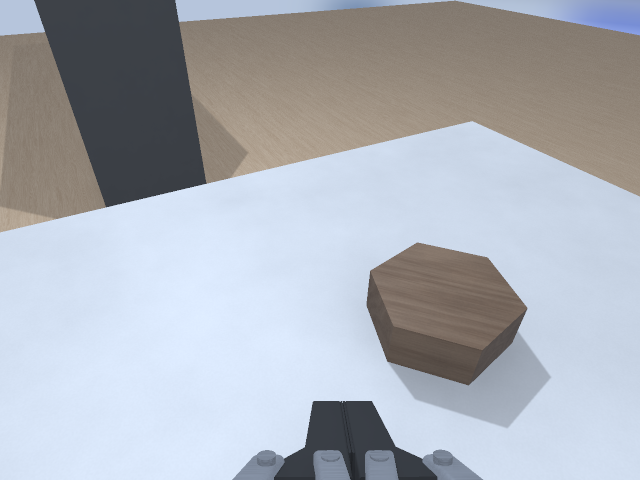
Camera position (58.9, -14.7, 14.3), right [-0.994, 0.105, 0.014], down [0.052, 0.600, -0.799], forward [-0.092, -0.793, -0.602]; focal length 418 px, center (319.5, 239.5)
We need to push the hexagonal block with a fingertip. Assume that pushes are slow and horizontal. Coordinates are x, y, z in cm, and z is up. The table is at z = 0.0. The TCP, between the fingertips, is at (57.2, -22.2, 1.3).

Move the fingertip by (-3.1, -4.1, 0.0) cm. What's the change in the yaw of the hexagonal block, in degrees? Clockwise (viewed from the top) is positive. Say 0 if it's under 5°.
7

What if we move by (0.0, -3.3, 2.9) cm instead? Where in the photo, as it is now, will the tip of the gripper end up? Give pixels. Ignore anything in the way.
(332, 284)

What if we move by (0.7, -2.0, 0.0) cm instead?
(315, 364)

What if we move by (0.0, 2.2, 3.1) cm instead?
(362, 429)

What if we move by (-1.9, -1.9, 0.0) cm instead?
(386, 362)

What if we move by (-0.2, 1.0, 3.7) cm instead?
(362, 372)

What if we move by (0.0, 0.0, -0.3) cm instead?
(342, 418)

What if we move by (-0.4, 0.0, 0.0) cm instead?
(354, 413)

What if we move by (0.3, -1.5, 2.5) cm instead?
(330, 331)
